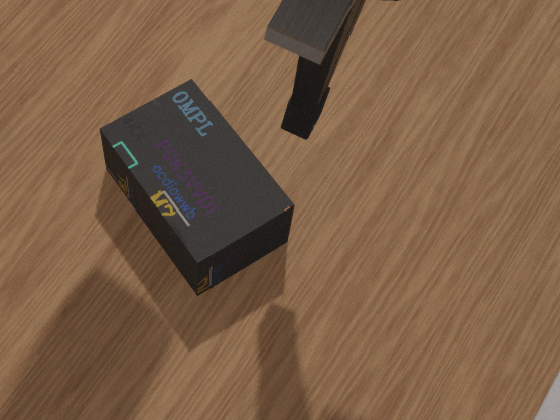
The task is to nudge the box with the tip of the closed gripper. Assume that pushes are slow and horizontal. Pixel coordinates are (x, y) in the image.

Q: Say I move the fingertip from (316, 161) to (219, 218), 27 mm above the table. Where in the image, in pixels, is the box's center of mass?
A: (194, 185)

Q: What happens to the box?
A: It slides, and turns clockwise by about 35° (seen from above).
